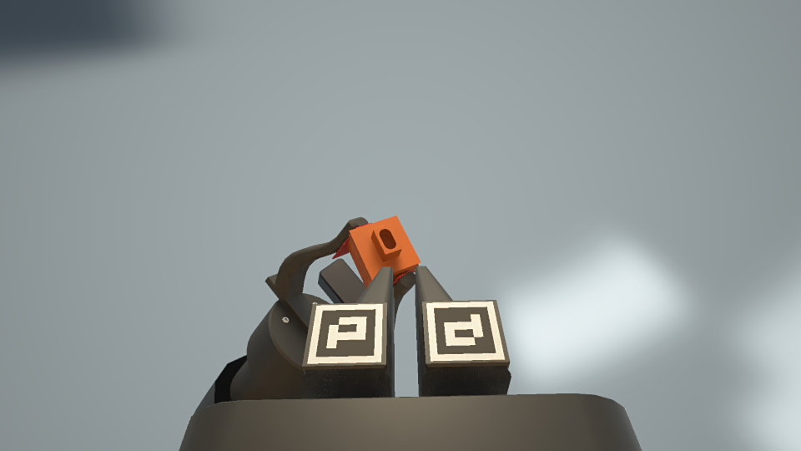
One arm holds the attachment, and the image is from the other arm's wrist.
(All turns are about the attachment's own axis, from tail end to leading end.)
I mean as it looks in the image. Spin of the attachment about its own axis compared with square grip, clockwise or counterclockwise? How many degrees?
clockwise, 16°
